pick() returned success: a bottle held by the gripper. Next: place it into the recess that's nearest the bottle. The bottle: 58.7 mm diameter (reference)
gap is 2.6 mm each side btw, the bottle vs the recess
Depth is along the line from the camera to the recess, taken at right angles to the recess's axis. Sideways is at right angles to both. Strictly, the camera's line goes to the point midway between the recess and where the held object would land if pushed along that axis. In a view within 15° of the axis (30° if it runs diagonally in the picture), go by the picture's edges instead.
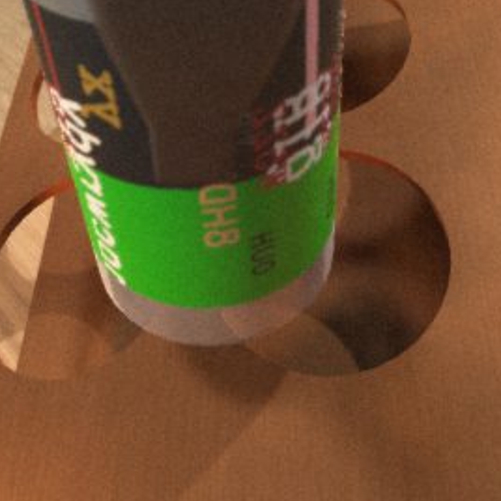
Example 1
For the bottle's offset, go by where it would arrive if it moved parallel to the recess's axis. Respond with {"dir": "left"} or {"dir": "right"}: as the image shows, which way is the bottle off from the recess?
{"dir": "left"}
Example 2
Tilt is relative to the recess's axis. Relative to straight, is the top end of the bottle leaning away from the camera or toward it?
It leans 9 degrees away from the camera.
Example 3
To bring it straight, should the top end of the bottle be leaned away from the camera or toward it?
Lean it 9 degrees toward the camera.
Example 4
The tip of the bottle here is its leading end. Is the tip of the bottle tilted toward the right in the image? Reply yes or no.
no
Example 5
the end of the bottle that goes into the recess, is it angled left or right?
left
